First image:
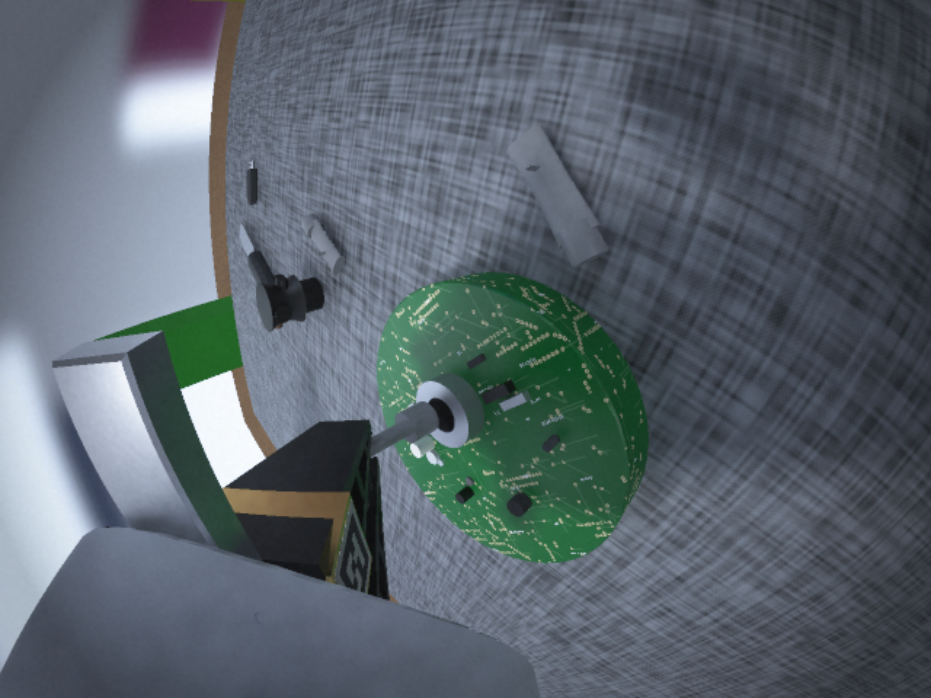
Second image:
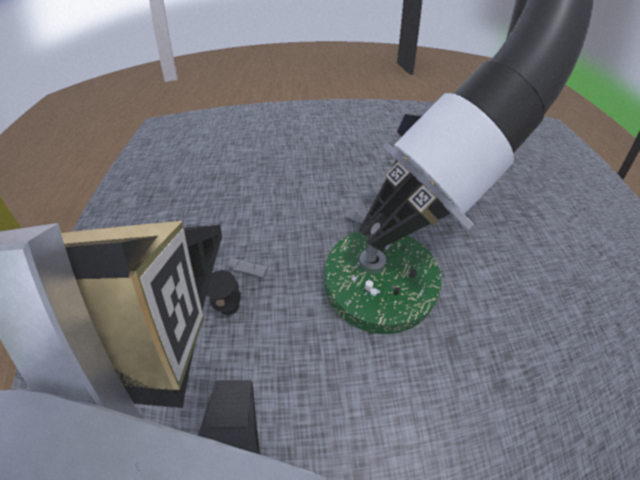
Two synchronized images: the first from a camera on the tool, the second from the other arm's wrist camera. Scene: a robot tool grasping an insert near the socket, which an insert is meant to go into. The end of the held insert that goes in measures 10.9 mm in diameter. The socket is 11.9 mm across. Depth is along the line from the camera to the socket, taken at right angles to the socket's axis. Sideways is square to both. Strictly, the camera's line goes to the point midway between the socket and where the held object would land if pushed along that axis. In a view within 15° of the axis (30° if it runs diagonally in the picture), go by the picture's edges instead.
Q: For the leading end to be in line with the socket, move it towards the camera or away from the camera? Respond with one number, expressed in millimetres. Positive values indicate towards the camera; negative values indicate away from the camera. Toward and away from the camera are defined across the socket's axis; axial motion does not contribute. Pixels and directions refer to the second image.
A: -1.8
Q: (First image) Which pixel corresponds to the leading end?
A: [428, 415]
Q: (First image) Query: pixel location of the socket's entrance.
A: [440, 415]
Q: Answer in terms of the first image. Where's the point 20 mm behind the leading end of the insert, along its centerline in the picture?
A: [379, 442]
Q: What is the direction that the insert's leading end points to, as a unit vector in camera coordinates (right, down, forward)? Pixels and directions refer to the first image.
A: [0.67, -0.31, 0.68]
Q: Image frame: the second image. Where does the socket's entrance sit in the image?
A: [372, 258]
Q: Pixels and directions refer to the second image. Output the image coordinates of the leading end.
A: [370, 257]
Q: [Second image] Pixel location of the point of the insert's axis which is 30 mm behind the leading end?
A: [374, 235]
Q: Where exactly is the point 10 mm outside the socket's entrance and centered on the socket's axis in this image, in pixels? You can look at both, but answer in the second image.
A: [374, 251]
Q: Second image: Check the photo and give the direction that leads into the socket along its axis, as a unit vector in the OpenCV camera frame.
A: [0.00, 0.68, 0.73]
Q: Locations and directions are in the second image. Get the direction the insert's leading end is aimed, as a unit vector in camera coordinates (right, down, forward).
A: [0.01, 0.66, 0.75]
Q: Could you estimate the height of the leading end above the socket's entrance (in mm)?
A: 2.8 mm
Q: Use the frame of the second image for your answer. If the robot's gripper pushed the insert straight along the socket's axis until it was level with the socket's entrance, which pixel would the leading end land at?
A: [370, 259]
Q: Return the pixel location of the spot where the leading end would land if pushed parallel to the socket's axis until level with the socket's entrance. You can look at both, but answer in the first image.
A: [434, 412]
